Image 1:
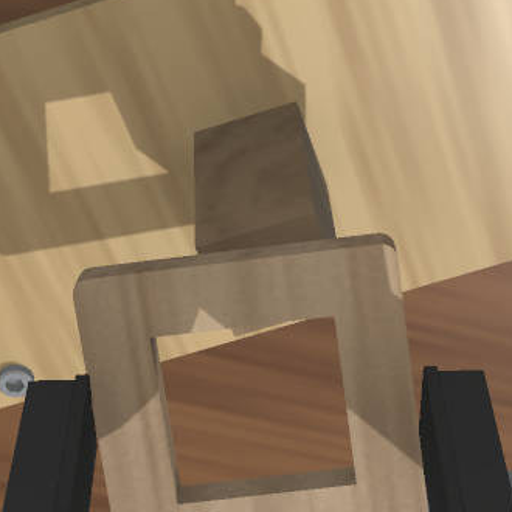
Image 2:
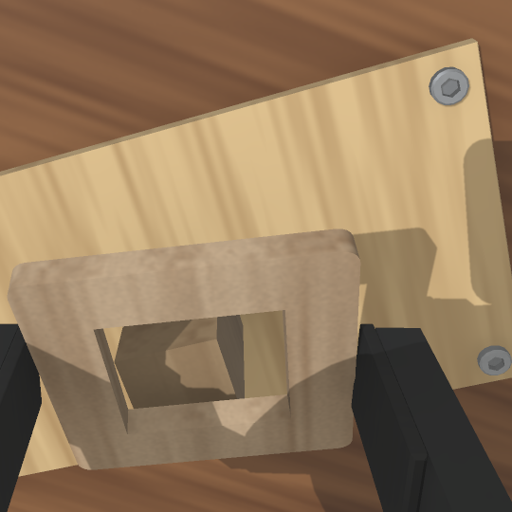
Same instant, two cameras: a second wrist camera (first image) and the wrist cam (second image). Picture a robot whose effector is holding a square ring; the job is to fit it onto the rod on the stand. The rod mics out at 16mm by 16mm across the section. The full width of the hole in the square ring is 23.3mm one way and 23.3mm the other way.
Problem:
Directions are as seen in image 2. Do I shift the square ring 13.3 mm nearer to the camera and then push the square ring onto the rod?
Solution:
Not yet. That move goes the wrong way. Swing the square ring's tail end 6° to the left and 16° nearer to the camera, pivoting on its leading end. Roll it 10° anticlockwise, as seen from its tail end. Shift the square ring 13.3 mm further from the camera. Then push it straight on.
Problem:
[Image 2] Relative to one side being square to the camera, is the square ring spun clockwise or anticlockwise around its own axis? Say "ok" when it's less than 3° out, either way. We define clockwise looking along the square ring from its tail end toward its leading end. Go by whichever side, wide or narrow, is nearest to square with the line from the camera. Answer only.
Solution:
anticlockwise
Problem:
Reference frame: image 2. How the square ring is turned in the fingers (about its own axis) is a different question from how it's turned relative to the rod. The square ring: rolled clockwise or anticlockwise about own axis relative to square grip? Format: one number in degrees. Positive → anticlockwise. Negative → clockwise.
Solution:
7
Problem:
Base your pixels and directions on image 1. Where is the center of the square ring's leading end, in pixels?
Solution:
(255, 395)
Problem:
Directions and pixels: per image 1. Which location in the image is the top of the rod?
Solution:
(273, 276)
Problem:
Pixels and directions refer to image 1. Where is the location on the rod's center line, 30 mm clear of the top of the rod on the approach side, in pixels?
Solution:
(290, 454)
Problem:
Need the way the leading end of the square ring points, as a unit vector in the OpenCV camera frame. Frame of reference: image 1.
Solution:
[0.01, -0.20, 0.98]
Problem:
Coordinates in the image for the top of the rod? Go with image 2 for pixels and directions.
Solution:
(180, 393)
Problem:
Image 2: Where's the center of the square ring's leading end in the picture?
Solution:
(198, 352)
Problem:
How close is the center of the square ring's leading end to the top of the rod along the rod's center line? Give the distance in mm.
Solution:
7.9 mm
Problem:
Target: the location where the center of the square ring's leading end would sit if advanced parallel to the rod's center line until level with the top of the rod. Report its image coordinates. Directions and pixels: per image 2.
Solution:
(200, 320)
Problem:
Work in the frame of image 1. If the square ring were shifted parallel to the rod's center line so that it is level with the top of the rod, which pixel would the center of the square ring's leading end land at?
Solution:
(252, 353)
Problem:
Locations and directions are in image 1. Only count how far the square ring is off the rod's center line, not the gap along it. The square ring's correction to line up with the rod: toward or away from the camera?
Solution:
Toward
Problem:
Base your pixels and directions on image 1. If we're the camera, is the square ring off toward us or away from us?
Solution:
away from us
